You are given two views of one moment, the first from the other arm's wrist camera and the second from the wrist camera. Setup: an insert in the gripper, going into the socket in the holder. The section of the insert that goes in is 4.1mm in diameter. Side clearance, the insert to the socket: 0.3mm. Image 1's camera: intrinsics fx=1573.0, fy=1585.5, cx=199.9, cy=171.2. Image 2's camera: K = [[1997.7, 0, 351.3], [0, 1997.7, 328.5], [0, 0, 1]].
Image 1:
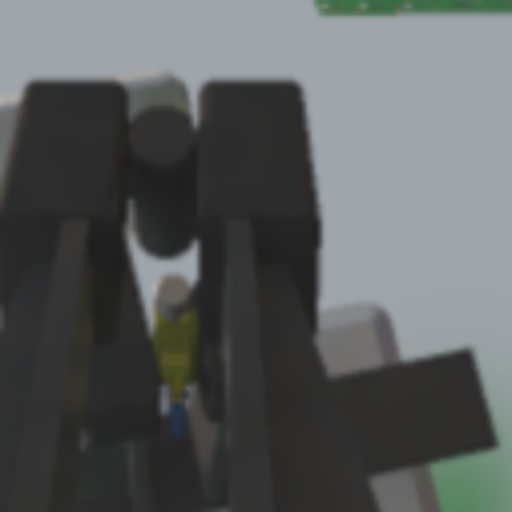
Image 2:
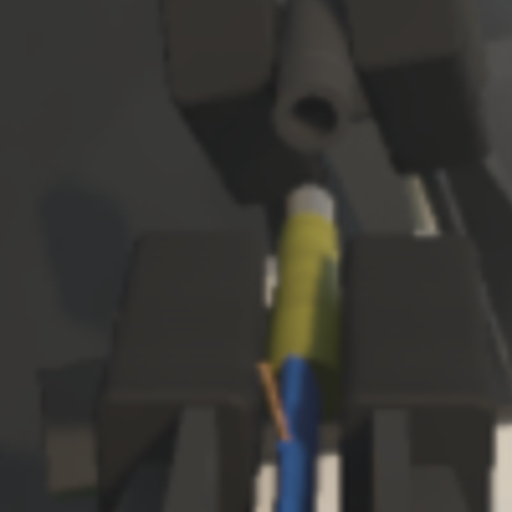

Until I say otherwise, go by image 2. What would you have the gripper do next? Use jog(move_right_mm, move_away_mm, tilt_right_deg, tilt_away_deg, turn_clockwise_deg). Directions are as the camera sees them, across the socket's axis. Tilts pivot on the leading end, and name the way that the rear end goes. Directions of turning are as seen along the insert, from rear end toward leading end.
jog(-0.1, -2.7, 0, 0, 0)
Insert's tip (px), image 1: (173, 288)
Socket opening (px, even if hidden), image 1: (166, 230)
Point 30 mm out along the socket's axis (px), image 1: (170, 320)
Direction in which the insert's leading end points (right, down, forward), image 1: [0.00, -0.42, -0.91]
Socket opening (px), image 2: (312, 118)
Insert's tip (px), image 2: (309, 205)
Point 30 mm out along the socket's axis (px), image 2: (304, 290)
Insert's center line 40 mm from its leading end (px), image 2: (297, 482)
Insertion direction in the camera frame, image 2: [0.01, -0.55, 0.83]
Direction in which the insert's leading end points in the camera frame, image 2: [0.01, -0.55, 0.83]
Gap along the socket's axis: 11.7 mm
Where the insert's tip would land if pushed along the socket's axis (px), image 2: (312, 143)
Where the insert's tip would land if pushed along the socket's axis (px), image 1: (171, 251)
